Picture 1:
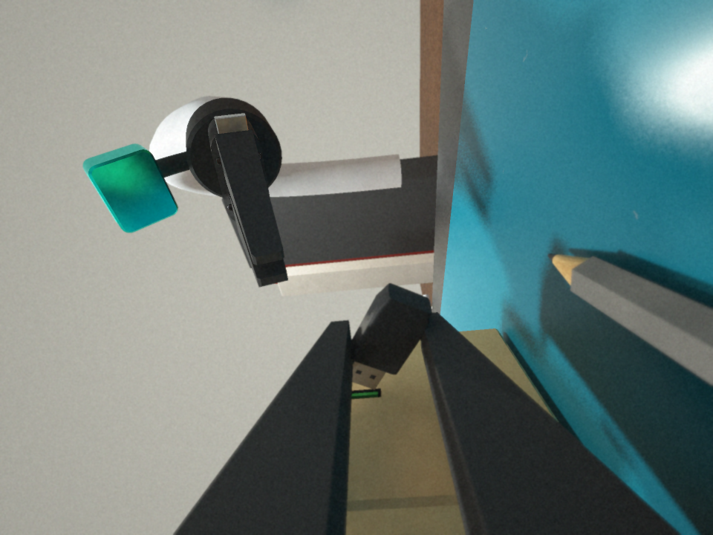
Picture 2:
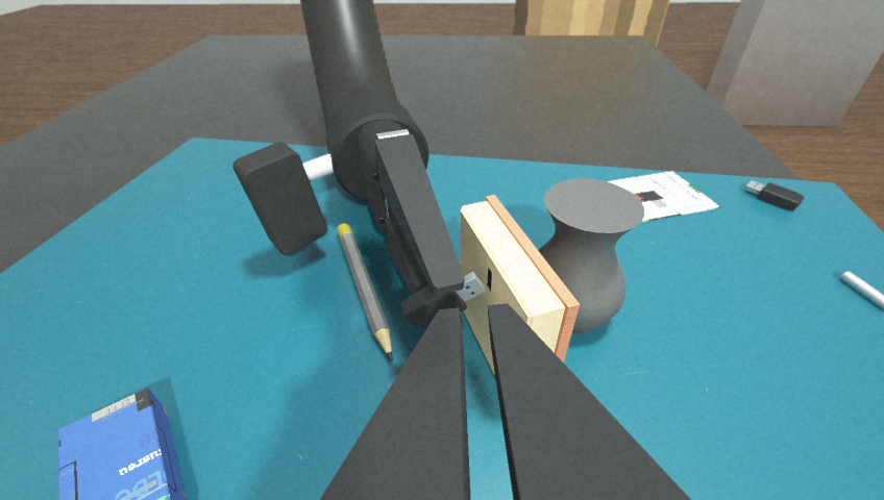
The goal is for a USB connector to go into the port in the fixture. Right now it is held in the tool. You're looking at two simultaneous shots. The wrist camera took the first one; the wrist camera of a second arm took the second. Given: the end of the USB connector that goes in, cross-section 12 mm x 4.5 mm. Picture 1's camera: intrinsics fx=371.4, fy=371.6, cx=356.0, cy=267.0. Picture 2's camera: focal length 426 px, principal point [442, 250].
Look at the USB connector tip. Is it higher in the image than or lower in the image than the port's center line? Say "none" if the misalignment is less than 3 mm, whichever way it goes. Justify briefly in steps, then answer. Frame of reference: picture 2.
Tip at [479, 281], port at [489, 279]
Gap along the axis ≈ 5.5 mm
Pushed straight in, it lands at [490, 278]
Its miss has a component of 0.4 px toward the top of the picture
Scale that way ≈ 2.09 px/mm
Offset = 0.4 / 2.09 = 0.2 mm
So: none
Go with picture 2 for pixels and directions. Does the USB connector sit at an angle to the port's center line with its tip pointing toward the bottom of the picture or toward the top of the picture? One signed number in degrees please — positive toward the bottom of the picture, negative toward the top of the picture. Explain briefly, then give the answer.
Tip at [479, 281]
30 mm back along its center line: [426, 308]
If it were straight, that would be at [418, 296]
The difference has a component of 13.8 px toward the bottom of the picture
At about 2.11 px/mm, that's 13.8 / 2.11 = 6.5 mm
Its tail end leans asin(6.5 / 30) = 13° that way, so its tip points toward the top of the picture
So: -13
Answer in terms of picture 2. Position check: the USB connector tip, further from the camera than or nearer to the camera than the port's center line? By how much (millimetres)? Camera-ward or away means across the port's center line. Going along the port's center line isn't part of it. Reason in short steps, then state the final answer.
Picture 2: tip at [479, 281], port at [489, 279]
Picture 1: tip at [359, 380], port at [364, 393]
Let g be the gap along the axis, d the offset away from picture 2's camera, and s the offset downward in picture 2
s ≈ -0.2 mm
In picture 2 it looks 4.8 mm out along the axis: 0.95 g + 0.32 d = 4.8
In picture 1 it looks 4.8 mm out along the axis: 0.78 g - 0.47 d + 0.42 s = 4.8
Solving: g = 5.5 mm, d = -1.3 mm
So: 1.3 mm nearer
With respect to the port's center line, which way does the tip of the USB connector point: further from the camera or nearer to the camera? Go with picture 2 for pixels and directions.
Nearer
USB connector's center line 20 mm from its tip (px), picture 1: [383, 341]
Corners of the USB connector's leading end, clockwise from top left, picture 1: [344, 370], [374, 380], [374, 390], [343, 379]
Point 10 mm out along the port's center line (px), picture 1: [361, 370]
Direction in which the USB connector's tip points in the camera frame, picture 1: [-0.39, 0.79, 0.48]
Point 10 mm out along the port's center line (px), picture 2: [470, 284]
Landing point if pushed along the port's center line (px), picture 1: [361, 392]
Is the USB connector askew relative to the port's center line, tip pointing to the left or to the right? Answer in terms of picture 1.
Left
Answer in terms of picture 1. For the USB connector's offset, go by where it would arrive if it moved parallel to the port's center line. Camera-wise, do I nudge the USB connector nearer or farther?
nearer
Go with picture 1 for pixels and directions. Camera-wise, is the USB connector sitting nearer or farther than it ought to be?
farther
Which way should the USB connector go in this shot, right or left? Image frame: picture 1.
It should go right.
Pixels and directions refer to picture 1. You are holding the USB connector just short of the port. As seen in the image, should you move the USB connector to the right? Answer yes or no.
Yes
